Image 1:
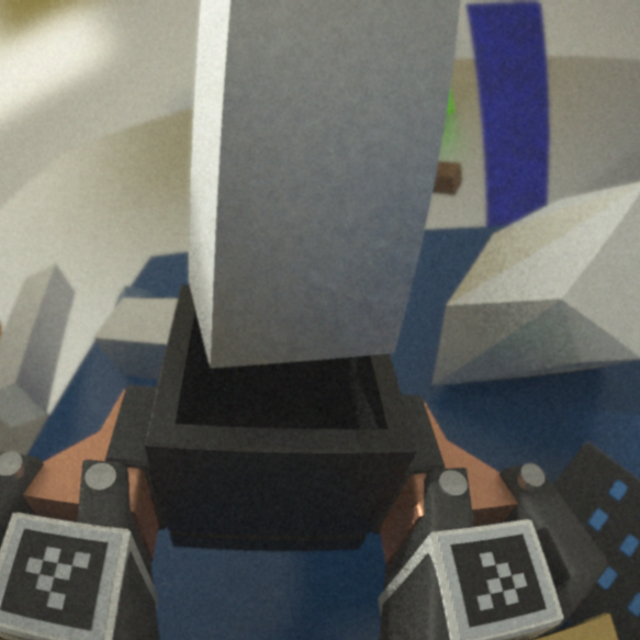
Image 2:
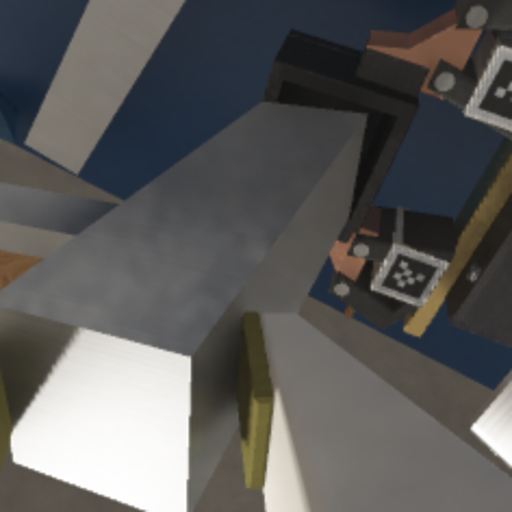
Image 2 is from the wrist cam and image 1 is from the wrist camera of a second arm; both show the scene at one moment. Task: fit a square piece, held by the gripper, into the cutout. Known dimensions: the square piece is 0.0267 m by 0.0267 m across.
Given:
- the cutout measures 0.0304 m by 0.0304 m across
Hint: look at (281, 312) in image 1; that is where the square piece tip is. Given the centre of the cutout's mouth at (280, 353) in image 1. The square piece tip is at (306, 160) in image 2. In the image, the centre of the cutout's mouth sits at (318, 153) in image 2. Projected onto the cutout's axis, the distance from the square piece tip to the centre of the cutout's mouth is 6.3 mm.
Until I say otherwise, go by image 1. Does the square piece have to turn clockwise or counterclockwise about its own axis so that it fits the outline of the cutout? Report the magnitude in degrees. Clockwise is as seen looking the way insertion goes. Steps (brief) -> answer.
Across its tip, its midline runs from (197, 316) to (356, 309)
Matched to the cutout, that would run from (197, 307) to (362, 318)
So it's rolled about 13° counterclockwise
Answer: clockwise, 13°
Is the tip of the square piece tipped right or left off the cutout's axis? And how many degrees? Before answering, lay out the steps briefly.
Tip at (281, 312)
30 mm back along its center line: (303, 118)
If it were straight, that would be at (299, 124)
The difference has a component of 3.3 px right
At about 7.71 px/mm, that's 3.3 / 7.71 = 0.4 mm
Its tail end leans asin(0.4 / 30) = 1° that way, so its tip points left
Answer: left, 1°
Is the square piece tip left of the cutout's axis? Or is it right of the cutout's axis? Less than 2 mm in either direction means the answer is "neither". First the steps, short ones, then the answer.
Tip at (281, 312), cutout at (280, 353)
Gap along the axis ≈ 6.3 mm
Pushed straight in, it lands at (278, 342)
Its miss has a component of 3.4 px left
Scale that way ≈ 6.04 px/mm
Offset = 3.4 / 6.04 = 0.6 mm
Answer: neither
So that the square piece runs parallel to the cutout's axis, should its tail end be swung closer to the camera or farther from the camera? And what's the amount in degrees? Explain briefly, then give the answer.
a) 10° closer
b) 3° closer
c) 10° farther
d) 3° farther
If it were straight, the square piece would be seen about 52° from end-on
It's seen about 62° from end-on
Its tail end leans 62 - 52 = 10° farther from the camera, so its tip points closer to the camera
Answer: a
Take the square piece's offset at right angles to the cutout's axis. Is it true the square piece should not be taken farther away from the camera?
Yes
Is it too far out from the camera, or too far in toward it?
Too far out from the camera, 2.7 mm.
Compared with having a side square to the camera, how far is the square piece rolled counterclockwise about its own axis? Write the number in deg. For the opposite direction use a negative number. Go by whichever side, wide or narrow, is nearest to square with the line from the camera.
20
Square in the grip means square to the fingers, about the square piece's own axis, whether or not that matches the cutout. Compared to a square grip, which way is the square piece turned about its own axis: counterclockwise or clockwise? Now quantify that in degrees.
clockwise, 1°
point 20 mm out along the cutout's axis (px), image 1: (292, 246)
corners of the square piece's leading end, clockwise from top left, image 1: (188, 280), (327, 276), (394, 352), (210, 367)
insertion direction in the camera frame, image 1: [-0.04, 0.76, 0.64]
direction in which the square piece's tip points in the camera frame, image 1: [-0.08, 0.86, 0.50]
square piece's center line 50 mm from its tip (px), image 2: (245, 232)
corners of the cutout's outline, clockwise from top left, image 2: (283, 79), (398, 117), (350, 219), (248, 185)
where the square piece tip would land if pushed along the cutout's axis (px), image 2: (308, 151)
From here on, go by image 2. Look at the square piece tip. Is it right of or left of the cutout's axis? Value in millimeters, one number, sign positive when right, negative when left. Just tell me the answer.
-2.8
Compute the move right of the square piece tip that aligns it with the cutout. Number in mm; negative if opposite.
2.8
